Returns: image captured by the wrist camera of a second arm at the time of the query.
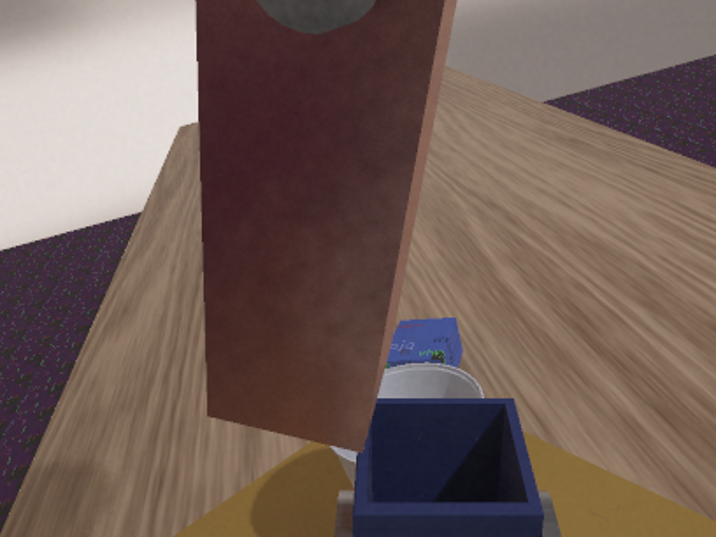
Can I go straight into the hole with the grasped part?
No. Swing the grasped part's rear end 8° to the left and 12° away from the viewer, pivoting on its tip. Twist it 9° anticlockwise, as seen from its rear end. Move the grasped part 25.6 mm to the right and 5.3 mm toward the viewer. Then slide it straight in.
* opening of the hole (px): (442,448)
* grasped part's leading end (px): (306,377)
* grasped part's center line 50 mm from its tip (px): (328,142)
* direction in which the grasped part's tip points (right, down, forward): [-0.14, 0.79, 0.59]
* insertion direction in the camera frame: [0.00, 0.91, 0.42]
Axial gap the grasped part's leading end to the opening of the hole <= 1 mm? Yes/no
no
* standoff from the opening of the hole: 13.2 mm
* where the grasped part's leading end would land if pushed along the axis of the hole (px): (310,433)
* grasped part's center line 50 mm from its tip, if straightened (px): (290,115)
